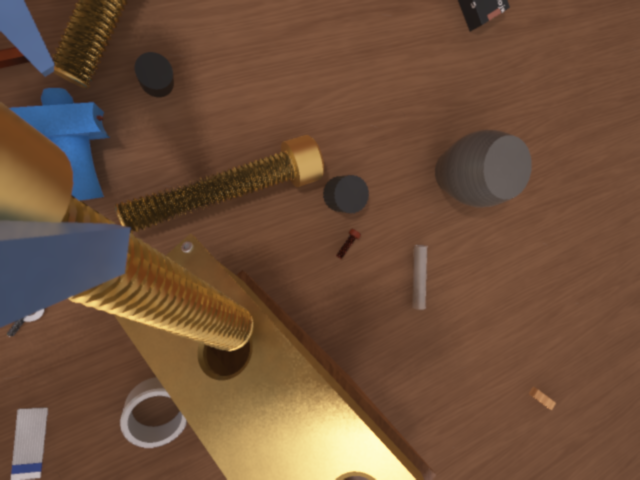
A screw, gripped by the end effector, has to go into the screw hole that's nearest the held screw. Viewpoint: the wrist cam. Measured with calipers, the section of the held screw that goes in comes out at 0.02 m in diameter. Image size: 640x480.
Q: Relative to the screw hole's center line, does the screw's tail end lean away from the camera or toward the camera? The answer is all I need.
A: away

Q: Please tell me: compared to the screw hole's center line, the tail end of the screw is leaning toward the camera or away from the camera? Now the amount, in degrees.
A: away, 2°

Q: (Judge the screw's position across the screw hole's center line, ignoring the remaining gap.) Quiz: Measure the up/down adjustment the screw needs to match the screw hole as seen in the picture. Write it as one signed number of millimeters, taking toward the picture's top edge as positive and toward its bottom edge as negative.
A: -9 mm

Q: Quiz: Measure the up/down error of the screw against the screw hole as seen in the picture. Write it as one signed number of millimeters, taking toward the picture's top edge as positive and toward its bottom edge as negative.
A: +9 mm
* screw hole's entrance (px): (224, 349)
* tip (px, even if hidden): (232, 327)
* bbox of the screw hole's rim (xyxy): [201, 324, 248, 375]
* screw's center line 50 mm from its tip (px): (170, 298)
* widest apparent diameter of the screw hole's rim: 53 px
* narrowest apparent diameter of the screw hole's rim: 46 px
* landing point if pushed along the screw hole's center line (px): (233, 328)
